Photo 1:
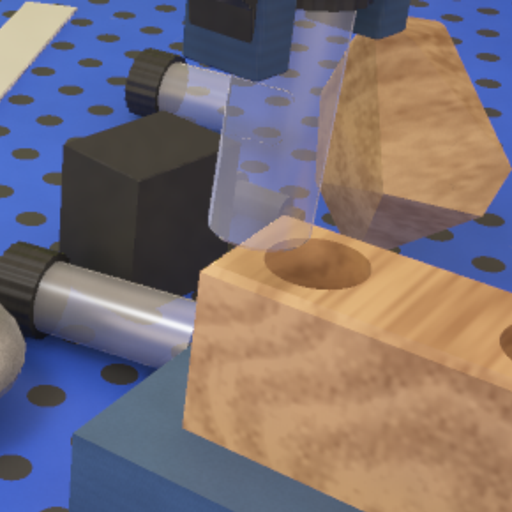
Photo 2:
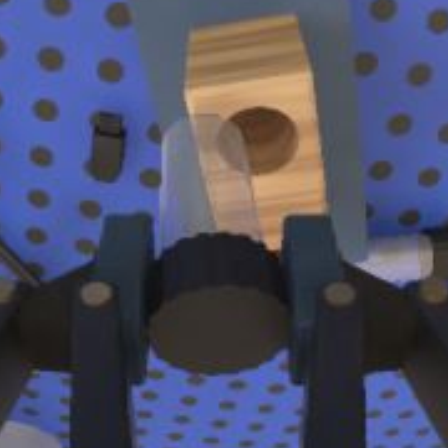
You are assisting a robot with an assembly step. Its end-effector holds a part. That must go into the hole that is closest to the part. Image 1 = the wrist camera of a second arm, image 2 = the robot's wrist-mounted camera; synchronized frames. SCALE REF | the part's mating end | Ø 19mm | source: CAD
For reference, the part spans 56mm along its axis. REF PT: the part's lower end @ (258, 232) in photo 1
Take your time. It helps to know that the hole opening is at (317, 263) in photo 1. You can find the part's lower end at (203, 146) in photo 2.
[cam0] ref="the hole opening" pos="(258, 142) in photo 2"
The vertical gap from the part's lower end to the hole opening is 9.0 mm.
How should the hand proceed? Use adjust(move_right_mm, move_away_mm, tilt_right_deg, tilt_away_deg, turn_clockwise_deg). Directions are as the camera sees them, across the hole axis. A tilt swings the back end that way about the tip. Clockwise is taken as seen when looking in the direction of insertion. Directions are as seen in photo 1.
adjust(11.7, 8.0, -2, -4, 0)

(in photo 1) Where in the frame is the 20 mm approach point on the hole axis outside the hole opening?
(334, 166)

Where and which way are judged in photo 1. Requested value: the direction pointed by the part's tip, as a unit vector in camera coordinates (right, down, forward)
[-0.06, 0.84, 0.54]

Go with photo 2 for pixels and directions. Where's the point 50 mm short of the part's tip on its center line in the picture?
(218, 308)

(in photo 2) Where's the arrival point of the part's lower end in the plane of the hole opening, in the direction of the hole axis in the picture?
(203, 125)

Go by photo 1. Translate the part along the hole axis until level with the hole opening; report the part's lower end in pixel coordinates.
(252, 274)

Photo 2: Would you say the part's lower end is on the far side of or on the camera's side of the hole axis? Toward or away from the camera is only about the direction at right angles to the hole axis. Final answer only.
Camera's side

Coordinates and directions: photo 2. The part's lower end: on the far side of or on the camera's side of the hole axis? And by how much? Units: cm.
Camera's side, 0.54 cm
